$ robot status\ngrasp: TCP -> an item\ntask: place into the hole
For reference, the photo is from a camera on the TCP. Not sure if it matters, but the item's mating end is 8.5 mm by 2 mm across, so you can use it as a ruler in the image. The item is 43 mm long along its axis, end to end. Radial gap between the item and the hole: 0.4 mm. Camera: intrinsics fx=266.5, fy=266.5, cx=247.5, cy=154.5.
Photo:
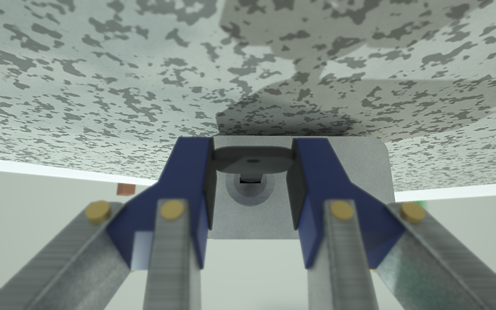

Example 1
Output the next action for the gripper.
It's lined up and straight, so guide it straight in.
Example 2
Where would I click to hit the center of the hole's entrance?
x=250, y=180
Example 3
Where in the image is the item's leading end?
x=250, y=179
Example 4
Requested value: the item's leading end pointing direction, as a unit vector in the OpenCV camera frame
[-0.01, 0.26, 0.97]
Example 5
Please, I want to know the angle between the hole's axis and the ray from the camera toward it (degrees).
10
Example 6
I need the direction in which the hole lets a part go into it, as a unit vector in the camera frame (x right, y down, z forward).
[-0.02, 0.26, 0.96]
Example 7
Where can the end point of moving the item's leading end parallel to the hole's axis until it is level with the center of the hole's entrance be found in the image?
x=250, y=181
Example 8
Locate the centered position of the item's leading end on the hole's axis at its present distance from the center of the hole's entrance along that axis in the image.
x=250, y=178
